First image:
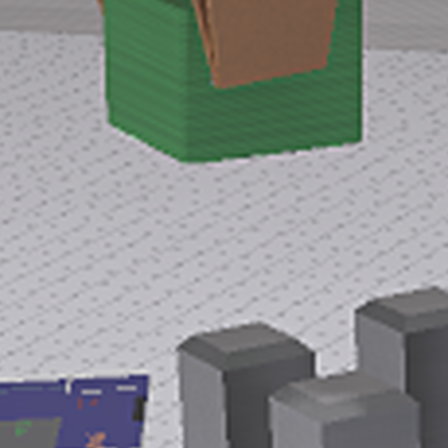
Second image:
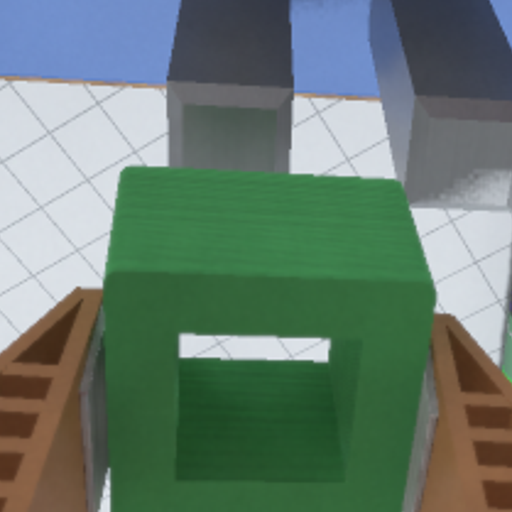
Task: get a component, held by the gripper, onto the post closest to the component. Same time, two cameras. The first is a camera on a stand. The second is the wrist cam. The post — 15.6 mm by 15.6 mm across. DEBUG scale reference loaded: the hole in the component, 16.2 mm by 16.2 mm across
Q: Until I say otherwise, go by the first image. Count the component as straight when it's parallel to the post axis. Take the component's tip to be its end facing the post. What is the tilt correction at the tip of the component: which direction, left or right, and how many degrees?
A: Right, 3°

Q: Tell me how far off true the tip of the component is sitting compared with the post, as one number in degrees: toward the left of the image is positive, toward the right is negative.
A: 3°

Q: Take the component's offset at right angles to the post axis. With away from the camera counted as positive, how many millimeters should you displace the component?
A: 4.1 mm
